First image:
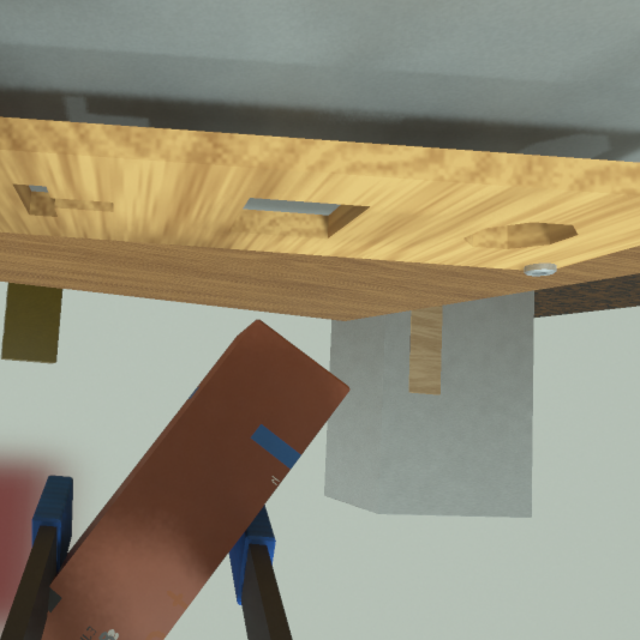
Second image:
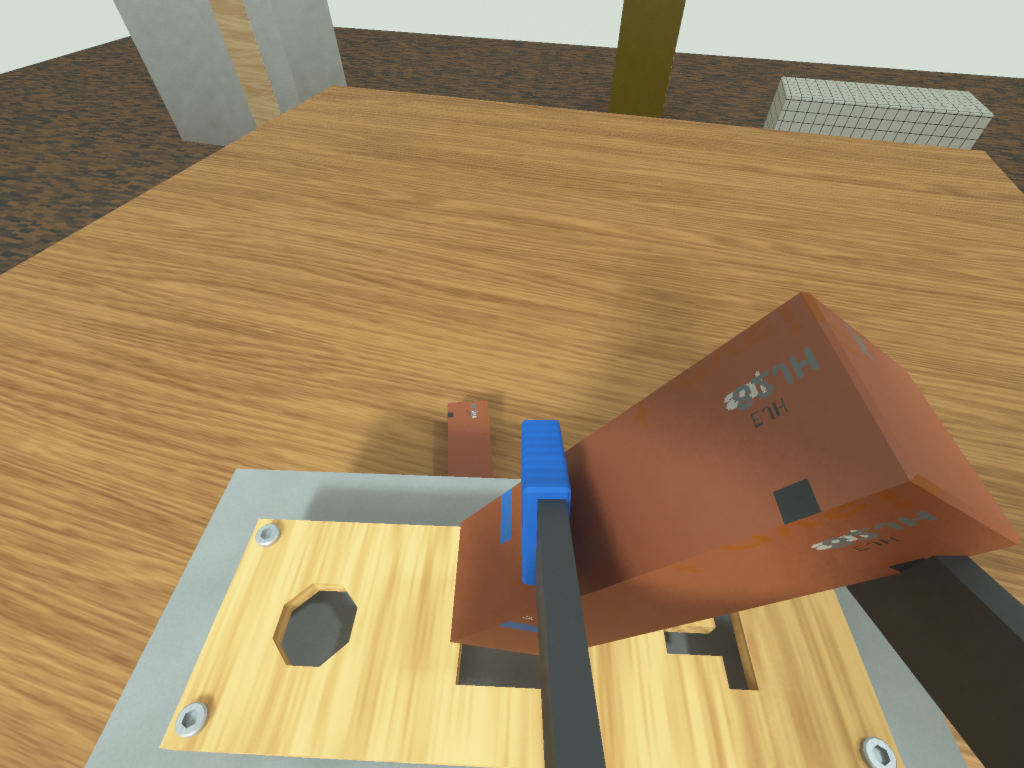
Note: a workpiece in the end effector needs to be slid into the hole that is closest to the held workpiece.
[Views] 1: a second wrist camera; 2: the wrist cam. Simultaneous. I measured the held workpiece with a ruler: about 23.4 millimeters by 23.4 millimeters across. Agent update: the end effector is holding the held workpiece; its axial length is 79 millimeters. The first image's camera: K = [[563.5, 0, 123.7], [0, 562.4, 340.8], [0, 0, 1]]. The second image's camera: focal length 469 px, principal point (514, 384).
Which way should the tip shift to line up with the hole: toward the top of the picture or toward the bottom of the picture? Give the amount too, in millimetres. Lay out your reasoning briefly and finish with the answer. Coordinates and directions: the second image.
Tip at (502, 588), hole at (508, 631)
Gap along the axis ≈ 31.5 mm
Pushed straight in, it lands at (504, 629)
Its miss has a component of 1.9 px toward the top of the picture
Scale that way ≈ 4.14 px/mm
Offset = 1.9 / 4.14 = 0.5 mm
Answer: down, 0.5 mm
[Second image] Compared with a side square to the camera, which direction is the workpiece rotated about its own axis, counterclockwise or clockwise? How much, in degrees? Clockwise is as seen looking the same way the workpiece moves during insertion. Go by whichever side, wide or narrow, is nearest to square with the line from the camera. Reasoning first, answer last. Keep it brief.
Across its tip, its midline runs from (500, 647) to (504, 537)
Square to the camera, that would run from (522, 643) to (484, 538)
So it's rolled about 28° clockwise
Answer: clockwise, 28°
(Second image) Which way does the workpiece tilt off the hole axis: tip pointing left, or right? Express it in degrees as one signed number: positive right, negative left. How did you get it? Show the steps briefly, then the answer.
Tip at (502, 588)
50 mm back along its center line: (688, 506)
If it were straight, that would be at (495, 461)
The difference has a component of 198.9 px right
At about 7.1 px/mm, that's 198.9 / 7.1 = 28.0 mm
Its tail end leans asin(28.0 / 50) = 34° that way, so its tip points left
Answer: -34
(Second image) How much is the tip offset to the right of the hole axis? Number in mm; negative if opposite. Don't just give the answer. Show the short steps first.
Tip at (502, 588), hole at (508, 631)
Gap along the axis ≈ 31.5 mm
Pushed straight in, it lands at (504, 629)
Its miss has a component of 3.7 px left
Scale that way ≈ 3.78 px/mm
Offset = 3.7 / 3.78 = 1.0 mm
Answer: -1.0
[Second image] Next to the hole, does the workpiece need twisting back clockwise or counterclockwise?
clockwise
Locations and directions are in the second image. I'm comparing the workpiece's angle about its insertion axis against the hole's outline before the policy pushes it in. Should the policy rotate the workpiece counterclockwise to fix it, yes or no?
No.
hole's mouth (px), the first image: (292, 220)
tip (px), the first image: (289, 358)
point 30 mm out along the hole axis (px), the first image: (285, 350)
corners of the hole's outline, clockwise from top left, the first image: (249, 197), (371, 206), (327, 239), (227, 231)
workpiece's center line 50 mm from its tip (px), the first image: (151, 538)
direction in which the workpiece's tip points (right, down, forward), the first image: [0.62, -0.78, 0.09]
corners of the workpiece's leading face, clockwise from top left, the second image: (461, 526), (542, 548), (545, 653), (451, 639)
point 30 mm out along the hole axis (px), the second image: (507, 593)
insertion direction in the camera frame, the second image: [0.00, 0.67, 0.74]
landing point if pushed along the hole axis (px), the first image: (296, 221)
